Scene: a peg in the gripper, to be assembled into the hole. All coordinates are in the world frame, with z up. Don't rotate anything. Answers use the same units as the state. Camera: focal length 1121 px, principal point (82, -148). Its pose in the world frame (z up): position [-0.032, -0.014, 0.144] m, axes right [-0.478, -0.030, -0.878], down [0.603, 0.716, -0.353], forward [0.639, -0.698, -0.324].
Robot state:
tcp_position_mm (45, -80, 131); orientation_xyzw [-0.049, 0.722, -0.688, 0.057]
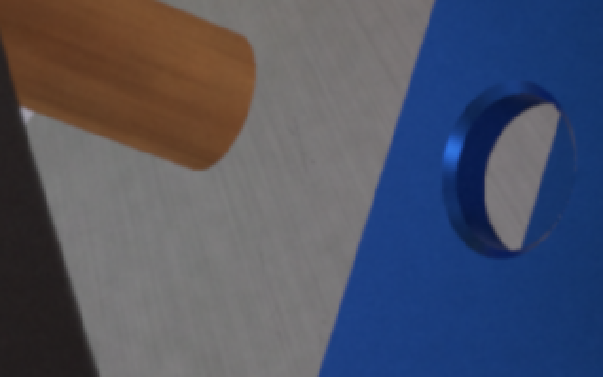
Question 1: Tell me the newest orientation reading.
[-0.049, 0.722, -0.688, 0.057]
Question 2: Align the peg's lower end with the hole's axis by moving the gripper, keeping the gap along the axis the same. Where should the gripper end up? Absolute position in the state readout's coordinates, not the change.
(42, -81, 131)
